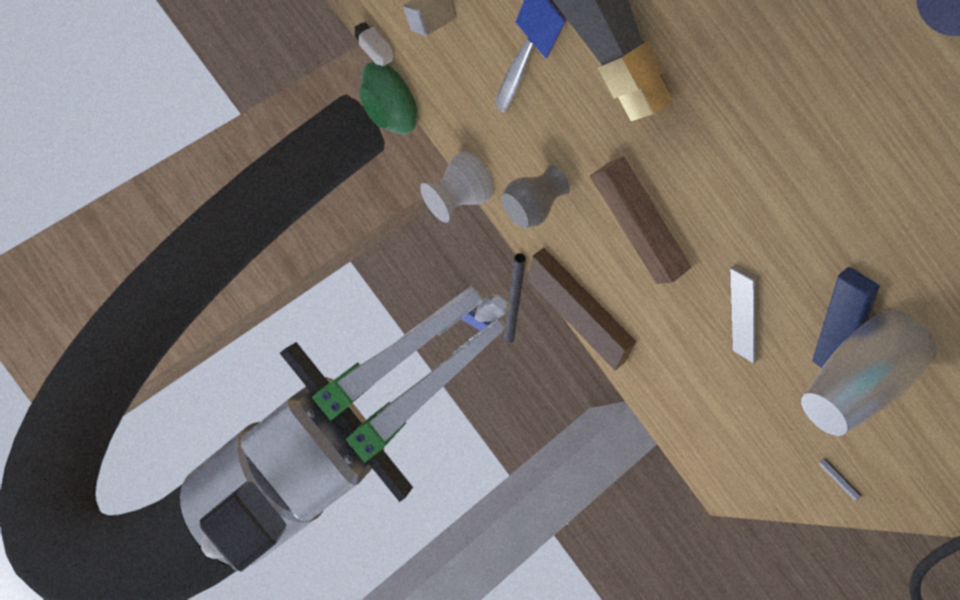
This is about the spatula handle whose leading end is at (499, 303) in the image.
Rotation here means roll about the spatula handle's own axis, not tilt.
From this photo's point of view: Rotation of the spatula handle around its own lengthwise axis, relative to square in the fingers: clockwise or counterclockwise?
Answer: counterclockwise
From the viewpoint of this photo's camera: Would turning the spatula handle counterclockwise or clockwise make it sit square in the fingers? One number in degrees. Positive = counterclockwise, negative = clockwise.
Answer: -20
